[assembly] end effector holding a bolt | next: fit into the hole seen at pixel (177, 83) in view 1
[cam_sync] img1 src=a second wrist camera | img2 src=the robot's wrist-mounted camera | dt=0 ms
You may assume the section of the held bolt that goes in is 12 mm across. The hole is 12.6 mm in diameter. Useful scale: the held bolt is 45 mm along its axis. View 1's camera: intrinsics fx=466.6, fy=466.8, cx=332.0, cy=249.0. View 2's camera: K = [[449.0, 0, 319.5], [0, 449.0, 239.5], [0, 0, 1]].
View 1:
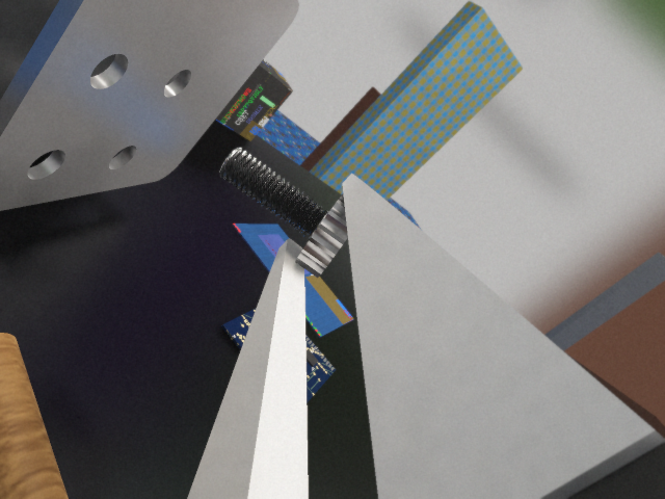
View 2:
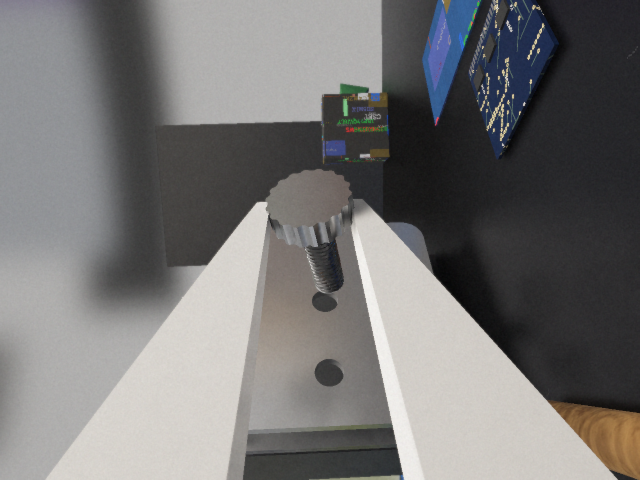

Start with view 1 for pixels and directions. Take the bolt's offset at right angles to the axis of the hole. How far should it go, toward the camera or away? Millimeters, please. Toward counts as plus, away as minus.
-15 mm
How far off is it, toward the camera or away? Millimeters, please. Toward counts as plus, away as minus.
+15 mm
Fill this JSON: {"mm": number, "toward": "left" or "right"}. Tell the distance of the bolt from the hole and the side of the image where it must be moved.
{"mm": 6, "toward": "right"}
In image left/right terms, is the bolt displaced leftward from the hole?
Yes
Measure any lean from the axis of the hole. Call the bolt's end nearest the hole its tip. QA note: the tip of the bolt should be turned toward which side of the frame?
Right
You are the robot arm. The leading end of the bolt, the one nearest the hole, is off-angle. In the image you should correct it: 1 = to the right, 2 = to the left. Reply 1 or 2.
1
